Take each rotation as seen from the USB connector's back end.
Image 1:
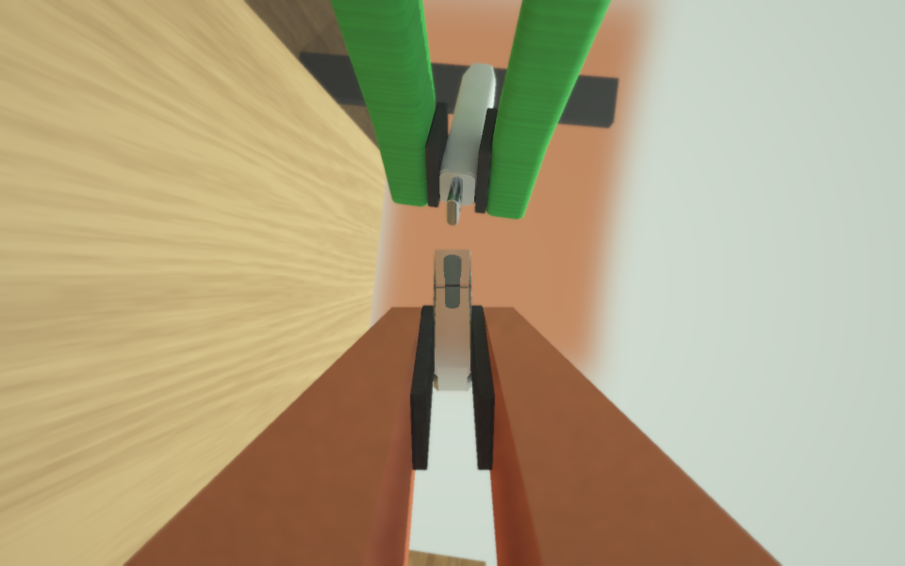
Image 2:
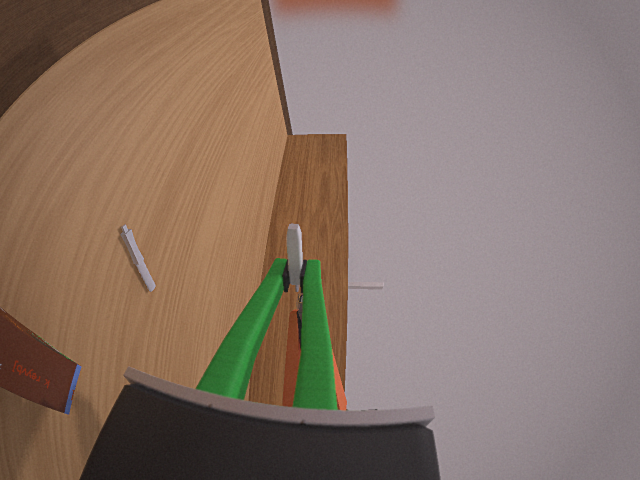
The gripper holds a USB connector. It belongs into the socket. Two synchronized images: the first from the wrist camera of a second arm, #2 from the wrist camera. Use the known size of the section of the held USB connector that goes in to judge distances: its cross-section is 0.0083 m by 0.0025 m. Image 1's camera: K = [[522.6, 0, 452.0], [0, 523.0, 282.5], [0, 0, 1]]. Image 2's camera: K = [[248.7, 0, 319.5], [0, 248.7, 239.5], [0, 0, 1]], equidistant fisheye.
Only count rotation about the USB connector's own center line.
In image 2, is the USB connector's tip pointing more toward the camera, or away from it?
away

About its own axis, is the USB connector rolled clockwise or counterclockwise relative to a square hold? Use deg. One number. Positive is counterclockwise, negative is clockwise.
0.0
